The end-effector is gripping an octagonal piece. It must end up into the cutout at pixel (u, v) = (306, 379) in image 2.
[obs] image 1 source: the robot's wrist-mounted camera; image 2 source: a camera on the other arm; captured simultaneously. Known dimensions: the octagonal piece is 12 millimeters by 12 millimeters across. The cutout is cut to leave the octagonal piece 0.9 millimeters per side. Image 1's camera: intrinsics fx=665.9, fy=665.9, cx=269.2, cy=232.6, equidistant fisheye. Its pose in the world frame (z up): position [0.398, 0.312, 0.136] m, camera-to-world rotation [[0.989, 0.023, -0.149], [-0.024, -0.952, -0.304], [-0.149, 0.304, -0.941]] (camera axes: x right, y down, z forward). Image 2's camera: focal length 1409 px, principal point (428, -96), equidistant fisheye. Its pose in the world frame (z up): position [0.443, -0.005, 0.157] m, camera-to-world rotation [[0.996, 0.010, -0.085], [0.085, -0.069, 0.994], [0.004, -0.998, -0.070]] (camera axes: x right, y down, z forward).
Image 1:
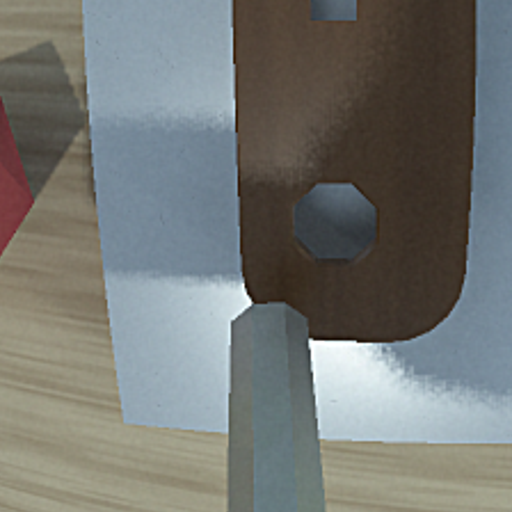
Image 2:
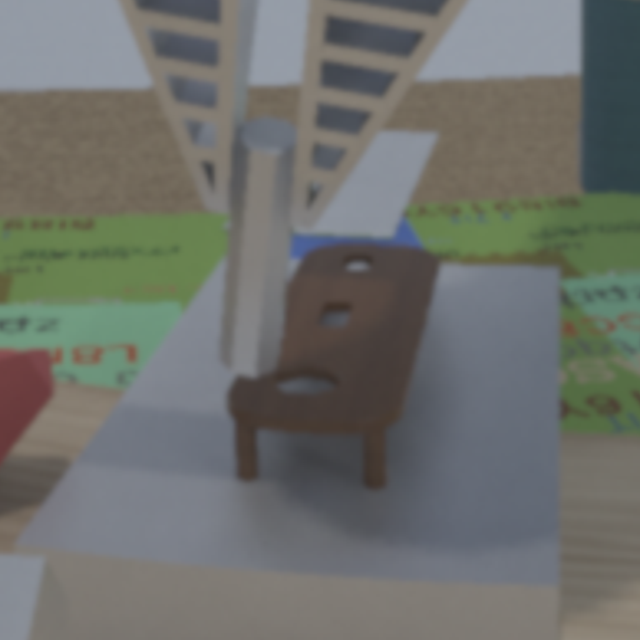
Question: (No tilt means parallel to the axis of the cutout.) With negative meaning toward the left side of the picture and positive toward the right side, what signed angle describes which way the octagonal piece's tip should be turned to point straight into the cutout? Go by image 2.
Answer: +6°

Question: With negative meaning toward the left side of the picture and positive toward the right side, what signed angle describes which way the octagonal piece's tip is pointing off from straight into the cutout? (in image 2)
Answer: -6°

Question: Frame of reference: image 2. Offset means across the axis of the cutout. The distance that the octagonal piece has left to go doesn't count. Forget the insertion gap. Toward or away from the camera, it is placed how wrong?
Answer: Too much toward the camera

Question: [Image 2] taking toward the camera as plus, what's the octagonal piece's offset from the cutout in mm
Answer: +12.2 mm

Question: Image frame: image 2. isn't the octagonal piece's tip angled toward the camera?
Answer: no

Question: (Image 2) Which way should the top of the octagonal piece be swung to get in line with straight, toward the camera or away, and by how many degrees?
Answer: Away from the camera, 19°
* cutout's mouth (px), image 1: (334, 225)
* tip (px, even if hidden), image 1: (269, 328)
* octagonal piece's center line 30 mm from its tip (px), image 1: (275, 487)
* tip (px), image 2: (248, 358)
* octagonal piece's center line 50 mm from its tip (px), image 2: (267, 164)
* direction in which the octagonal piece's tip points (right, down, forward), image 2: [-0.14, 0.91, 0.38]
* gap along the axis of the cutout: 10.2 mm
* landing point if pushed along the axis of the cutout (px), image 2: (250, 402)
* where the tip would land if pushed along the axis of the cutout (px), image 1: (278, 303)

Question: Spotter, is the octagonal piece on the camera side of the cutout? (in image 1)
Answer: No

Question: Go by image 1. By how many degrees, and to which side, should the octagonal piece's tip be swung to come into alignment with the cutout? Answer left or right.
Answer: 14 degrees, right
